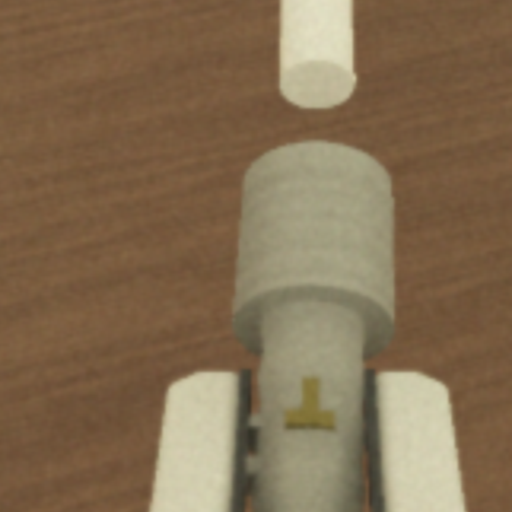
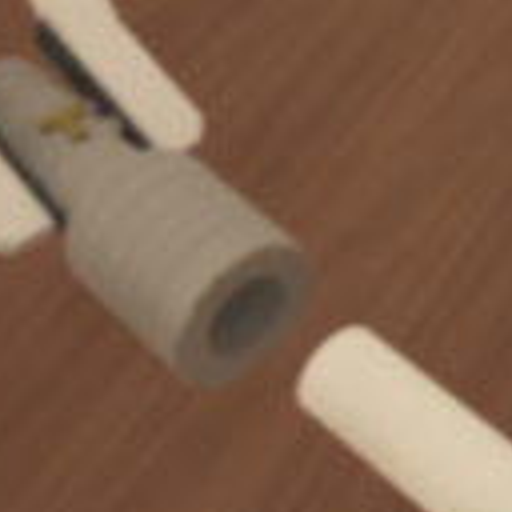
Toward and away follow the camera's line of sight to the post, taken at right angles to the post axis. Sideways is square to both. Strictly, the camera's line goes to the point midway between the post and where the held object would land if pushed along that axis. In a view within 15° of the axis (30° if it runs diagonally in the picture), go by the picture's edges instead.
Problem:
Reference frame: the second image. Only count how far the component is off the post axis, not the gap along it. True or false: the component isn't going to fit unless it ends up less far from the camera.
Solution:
True
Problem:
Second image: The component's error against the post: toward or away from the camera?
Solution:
Away
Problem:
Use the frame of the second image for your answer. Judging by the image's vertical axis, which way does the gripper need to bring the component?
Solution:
Up
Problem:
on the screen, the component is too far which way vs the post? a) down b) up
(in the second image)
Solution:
a
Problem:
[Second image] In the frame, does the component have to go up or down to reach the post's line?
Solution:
It has to go up in the frame.
